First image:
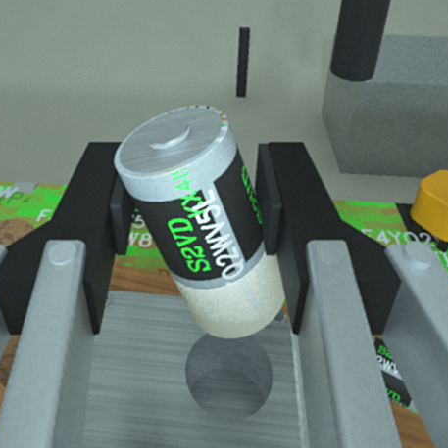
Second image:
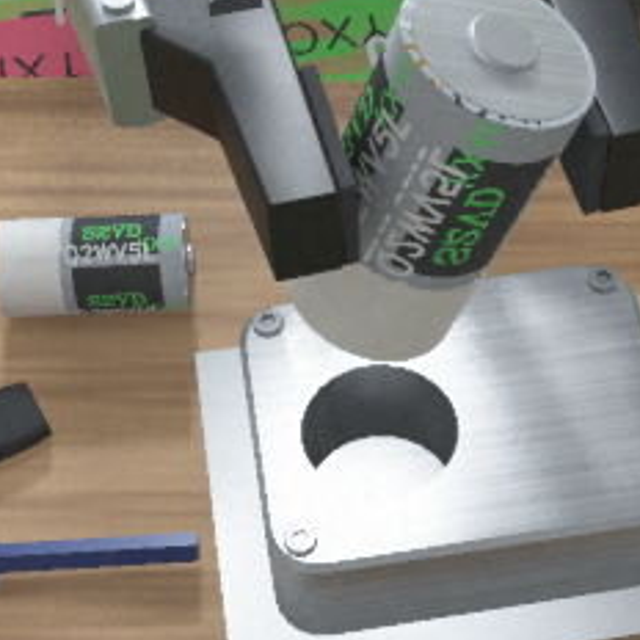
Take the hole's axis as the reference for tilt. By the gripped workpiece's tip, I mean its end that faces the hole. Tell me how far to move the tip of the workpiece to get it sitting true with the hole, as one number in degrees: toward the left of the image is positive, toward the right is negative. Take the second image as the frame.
-20°
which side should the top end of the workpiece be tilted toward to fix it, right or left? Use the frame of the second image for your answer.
left
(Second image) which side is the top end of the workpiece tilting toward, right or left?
right
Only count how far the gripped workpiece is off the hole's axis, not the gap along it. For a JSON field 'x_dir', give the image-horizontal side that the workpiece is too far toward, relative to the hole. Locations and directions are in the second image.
left
